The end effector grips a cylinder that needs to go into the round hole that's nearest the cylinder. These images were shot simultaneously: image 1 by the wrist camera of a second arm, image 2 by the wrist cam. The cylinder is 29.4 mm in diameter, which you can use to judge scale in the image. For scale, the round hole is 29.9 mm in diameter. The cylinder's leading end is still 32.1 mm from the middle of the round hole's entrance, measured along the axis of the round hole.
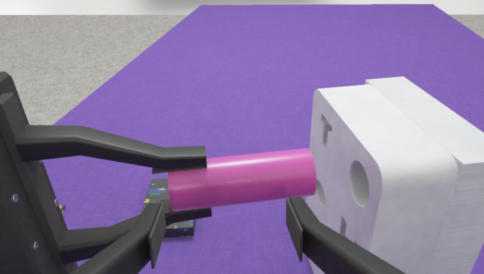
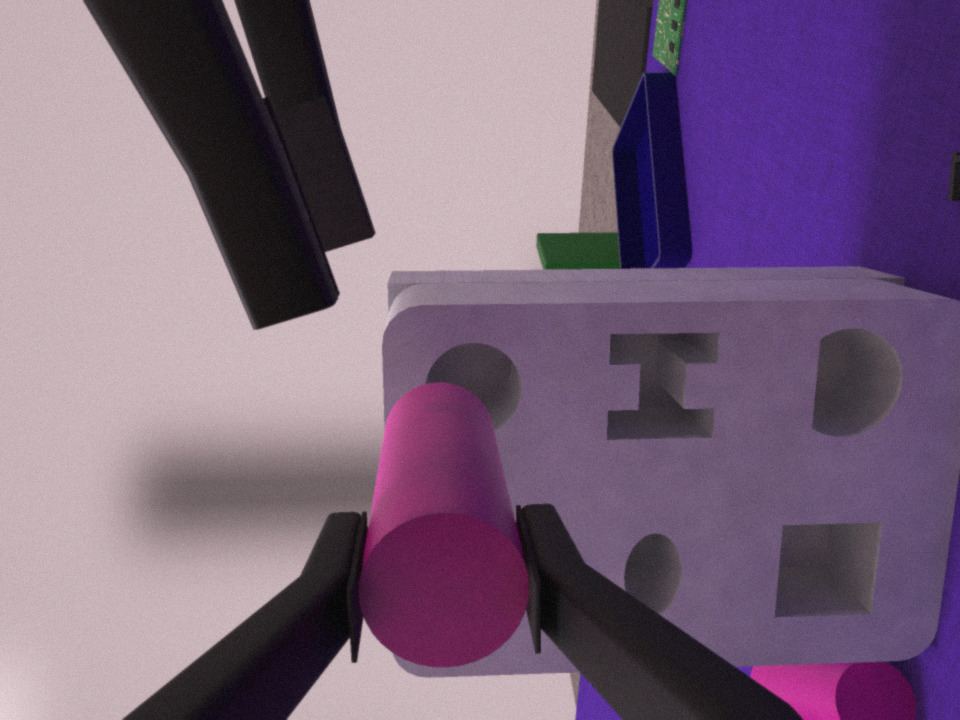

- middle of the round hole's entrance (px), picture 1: (358, 183)
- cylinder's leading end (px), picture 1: (309, 171)
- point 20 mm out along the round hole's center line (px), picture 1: (328, 186)
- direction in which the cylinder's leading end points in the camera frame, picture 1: [0.99, -0.10, 0.10]
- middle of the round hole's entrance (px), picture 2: (473, 390)
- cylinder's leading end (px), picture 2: (439, 434)
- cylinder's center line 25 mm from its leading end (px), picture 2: (440, 467)
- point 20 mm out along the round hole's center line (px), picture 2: (476, 409)
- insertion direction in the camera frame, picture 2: [-0.06, -0.24, 0.97]
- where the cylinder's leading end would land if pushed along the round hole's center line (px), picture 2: (438, 401)
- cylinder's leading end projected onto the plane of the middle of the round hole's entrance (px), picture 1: (358, 166)

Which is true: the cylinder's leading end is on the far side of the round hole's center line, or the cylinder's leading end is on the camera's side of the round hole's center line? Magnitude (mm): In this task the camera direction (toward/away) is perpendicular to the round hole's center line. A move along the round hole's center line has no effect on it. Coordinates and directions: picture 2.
2.4 mm to the far side

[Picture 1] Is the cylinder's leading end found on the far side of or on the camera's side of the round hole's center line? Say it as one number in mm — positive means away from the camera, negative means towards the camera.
-4.1

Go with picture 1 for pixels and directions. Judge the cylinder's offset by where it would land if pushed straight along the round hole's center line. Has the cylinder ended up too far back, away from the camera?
No
